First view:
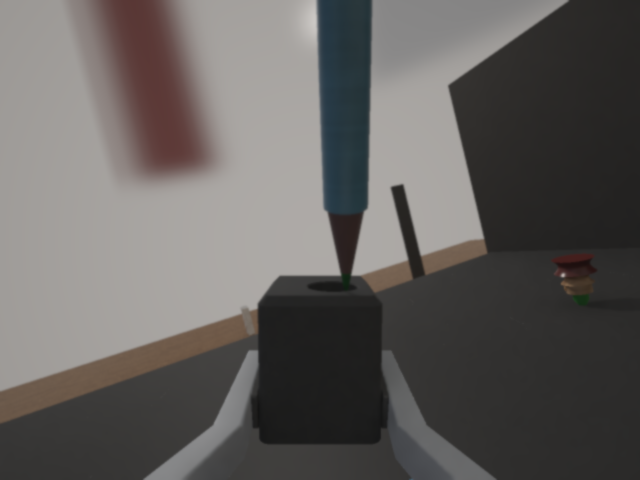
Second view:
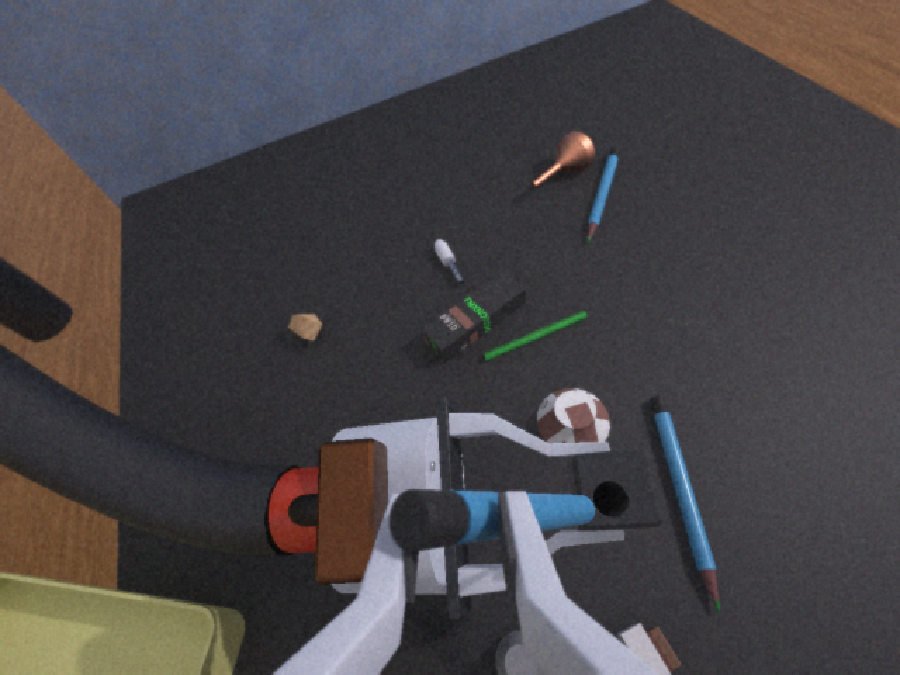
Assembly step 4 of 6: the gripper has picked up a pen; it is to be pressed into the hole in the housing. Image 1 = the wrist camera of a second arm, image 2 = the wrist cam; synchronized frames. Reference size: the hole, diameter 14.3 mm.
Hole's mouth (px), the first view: (332, 286)
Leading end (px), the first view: (346, 289)
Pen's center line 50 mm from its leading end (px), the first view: (344, 79)
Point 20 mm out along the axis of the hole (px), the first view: (332, 216)
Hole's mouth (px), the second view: (610, 499)
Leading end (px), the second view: (594, 508)
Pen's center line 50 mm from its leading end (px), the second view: (560, 510)
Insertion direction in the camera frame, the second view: [0.16, 0.31, 0.94]
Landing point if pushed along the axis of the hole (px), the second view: (594, 508)
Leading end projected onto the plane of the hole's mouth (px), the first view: (346, 291)

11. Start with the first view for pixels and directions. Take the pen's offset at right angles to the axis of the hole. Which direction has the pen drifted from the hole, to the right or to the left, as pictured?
It has drifted to the right.

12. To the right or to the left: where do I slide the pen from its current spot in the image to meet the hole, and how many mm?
To the left, 4 mm

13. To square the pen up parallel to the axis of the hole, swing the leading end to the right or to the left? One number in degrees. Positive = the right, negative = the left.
-1

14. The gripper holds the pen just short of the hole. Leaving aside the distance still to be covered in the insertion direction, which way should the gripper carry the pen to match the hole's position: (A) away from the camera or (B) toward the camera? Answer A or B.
A

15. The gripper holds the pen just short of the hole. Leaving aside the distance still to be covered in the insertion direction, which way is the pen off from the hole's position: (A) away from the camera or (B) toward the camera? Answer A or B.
B

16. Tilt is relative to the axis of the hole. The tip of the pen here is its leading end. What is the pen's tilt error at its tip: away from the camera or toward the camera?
The tip is off by 20° away from the camera.

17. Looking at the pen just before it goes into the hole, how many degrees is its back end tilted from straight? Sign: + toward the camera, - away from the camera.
+20°
